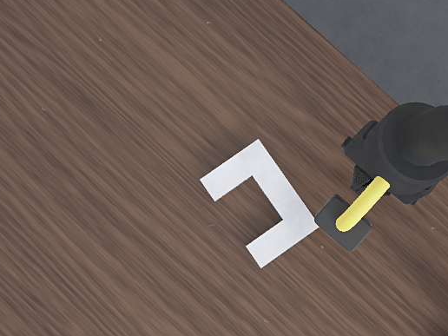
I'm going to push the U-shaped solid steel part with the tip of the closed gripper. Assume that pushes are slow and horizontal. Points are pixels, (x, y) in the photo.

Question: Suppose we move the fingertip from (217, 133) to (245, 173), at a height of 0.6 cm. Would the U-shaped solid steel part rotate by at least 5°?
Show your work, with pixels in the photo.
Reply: In the photo, it goes mostly down.
The center of mass is at (264, 199).
The push's line passes through the center of mass.
Pushing down, through the center of mass, slides it with almost no turn.
Answer: No
